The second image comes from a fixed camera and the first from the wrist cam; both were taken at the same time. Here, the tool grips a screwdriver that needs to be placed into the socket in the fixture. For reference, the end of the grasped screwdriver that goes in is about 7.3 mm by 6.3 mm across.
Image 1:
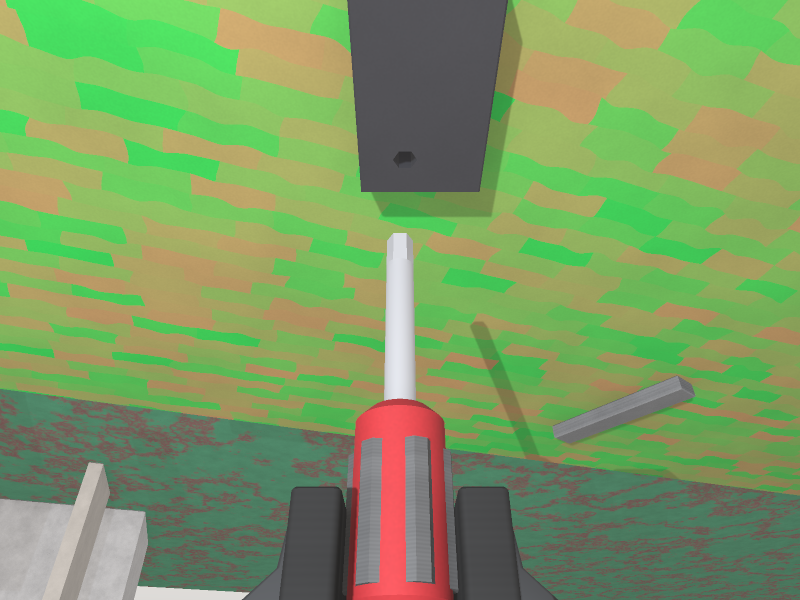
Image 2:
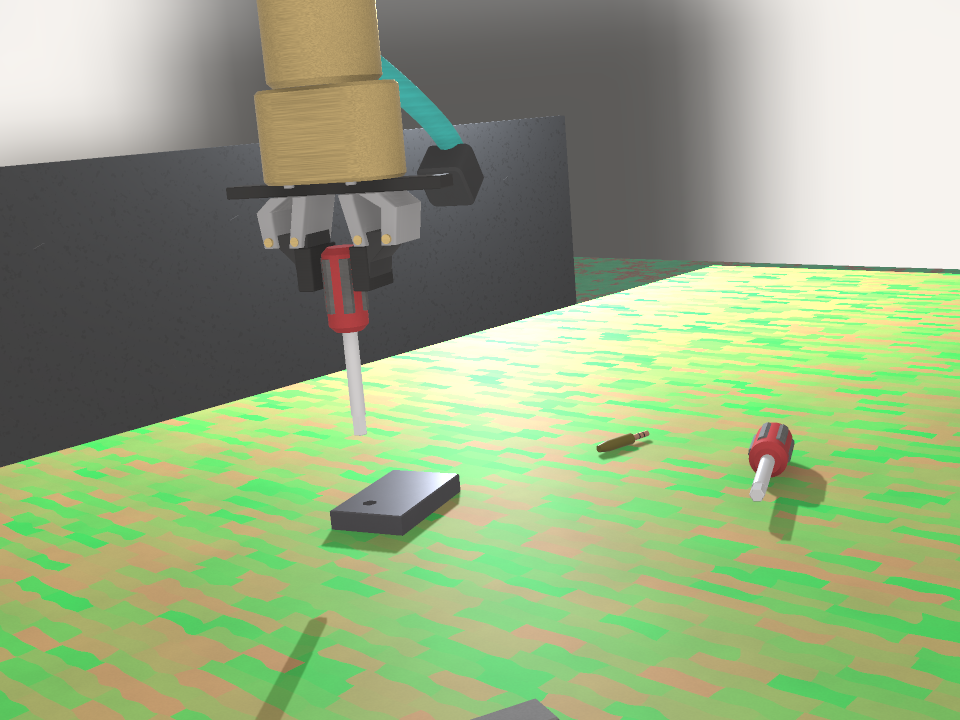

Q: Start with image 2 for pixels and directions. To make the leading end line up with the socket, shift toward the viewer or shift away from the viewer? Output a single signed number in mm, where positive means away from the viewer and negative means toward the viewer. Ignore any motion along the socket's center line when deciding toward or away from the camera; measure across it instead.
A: -1.7
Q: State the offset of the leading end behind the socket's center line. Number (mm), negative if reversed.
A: 1.7
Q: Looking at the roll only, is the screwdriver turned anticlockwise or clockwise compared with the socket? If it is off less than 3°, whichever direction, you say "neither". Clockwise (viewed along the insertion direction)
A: neither
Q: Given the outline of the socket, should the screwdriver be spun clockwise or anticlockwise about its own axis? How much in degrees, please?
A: 0°
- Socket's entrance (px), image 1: (405, 159)
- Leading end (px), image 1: (400, 239)
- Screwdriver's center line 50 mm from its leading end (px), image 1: (400, 400)
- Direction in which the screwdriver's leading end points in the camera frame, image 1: [0.00, -0.80, 0.60]
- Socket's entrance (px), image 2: (369, 502)
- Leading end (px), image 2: (360, 434)
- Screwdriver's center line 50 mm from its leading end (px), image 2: (350, 336)
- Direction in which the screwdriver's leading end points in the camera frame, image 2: [0.08, 0.97, 0.21]
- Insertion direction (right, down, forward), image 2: [0.08, 0.97, 0.21]
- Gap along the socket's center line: 35.8 mm
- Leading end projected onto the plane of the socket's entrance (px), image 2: (367, 502)
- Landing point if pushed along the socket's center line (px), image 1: (400, 157)
